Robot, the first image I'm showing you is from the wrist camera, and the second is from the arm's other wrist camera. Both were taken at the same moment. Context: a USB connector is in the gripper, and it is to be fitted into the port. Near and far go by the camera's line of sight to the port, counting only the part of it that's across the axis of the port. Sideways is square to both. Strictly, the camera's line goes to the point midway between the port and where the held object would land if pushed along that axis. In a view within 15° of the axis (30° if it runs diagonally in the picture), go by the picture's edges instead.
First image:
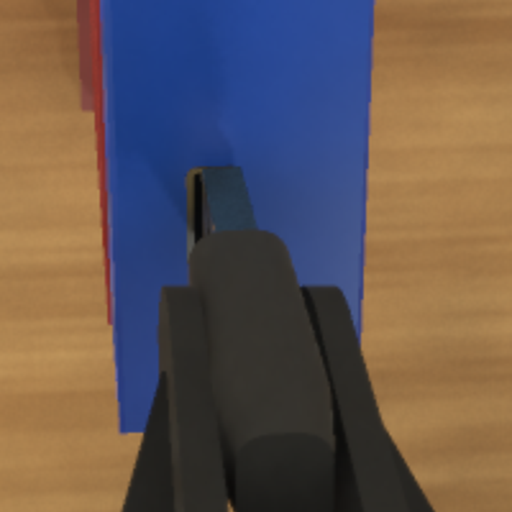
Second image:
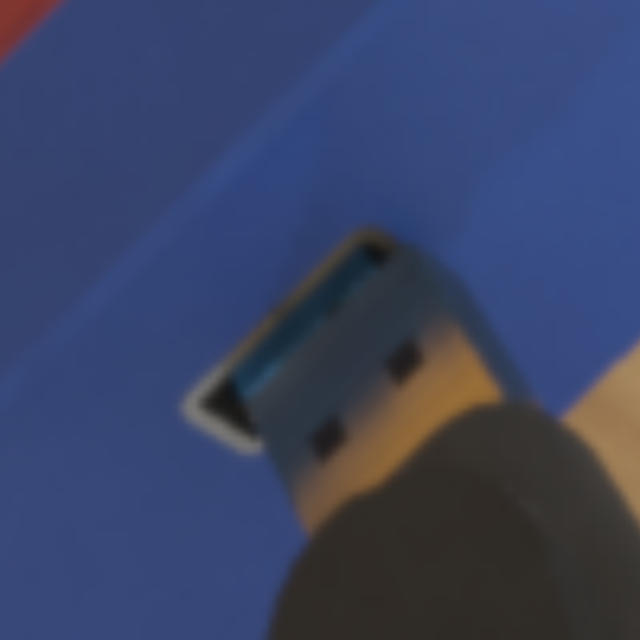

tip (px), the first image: [221, 212]
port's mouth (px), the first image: [214, 218]
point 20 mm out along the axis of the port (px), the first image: [242, 346]
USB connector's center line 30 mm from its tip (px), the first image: [270, 422]
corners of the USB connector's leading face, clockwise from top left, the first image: [201, 167], [241, 165], [242, 255], [203, 257]
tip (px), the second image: [351, 338]
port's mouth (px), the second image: [309, 340]
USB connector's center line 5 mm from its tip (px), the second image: [390, 409]
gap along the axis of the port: 1.3 mm
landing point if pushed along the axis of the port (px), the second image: [342, 321]
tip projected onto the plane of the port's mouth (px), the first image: [220, 205]
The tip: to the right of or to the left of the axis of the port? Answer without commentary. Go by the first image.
right
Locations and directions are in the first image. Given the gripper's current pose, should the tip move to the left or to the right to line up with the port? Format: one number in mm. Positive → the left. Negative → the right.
1.0
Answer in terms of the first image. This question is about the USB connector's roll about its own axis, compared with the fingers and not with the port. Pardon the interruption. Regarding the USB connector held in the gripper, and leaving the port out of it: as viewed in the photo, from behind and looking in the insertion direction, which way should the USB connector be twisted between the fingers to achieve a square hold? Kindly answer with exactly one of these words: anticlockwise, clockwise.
clockwise
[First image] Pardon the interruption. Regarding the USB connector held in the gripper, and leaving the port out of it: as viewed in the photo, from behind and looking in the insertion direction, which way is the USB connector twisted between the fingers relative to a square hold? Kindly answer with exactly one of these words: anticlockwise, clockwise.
anticlockwise
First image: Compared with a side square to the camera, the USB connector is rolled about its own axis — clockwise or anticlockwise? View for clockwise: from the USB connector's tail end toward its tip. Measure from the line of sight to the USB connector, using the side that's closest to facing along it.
clockwise
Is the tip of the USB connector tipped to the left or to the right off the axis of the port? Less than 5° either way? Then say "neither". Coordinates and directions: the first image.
neither
